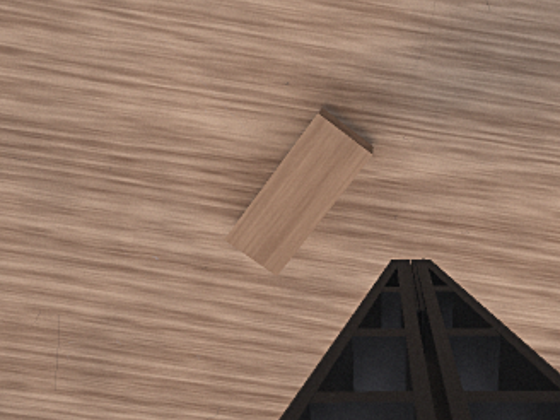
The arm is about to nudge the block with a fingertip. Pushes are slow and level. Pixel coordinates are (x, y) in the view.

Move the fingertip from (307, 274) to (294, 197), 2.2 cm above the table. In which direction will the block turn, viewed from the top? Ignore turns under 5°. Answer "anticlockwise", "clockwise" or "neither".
clockwise
